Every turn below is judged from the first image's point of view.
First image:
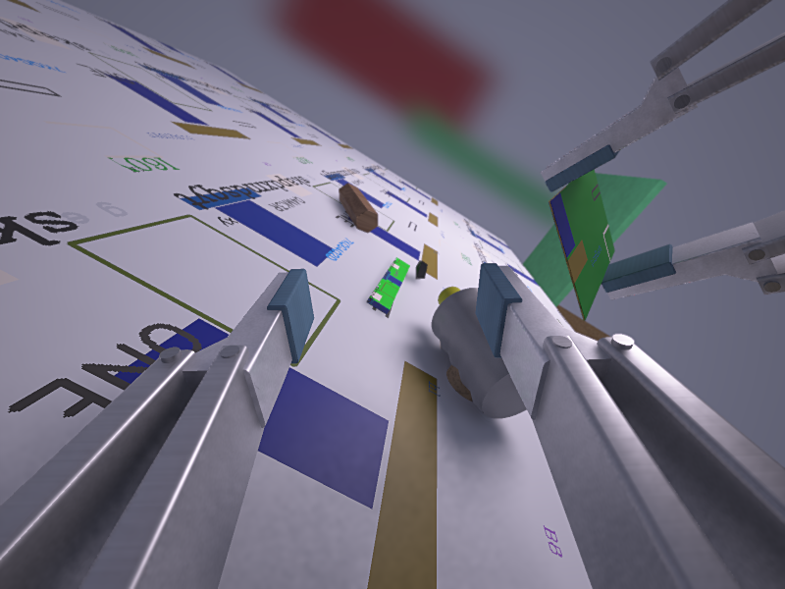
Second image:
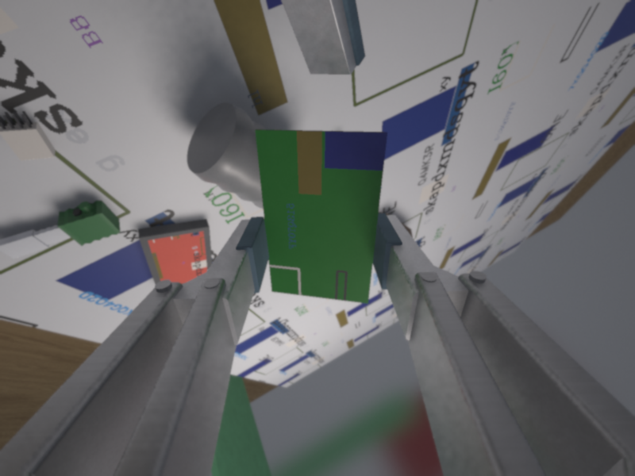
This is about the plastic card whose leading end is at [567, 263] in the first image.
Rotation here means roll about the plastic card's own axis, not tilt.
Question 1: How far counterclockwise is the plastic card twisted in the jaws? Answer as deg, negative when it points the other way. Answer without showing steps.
-11.2
